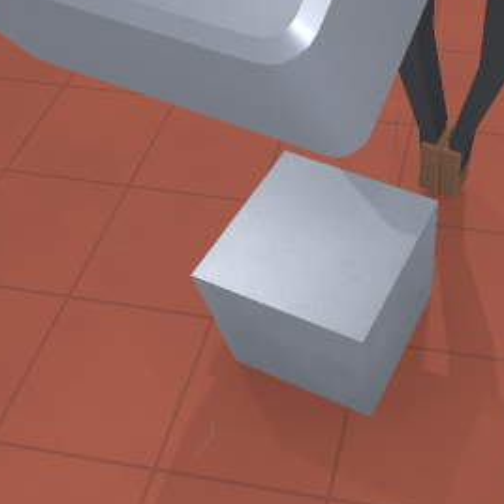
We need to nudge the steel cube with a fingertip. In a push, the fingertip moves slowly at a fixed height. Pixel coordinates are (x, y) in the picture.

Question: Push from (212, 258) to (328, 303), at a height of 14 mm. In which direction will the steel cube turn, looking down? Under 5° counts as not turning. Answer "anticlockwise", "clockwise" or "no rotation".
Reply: no rotation
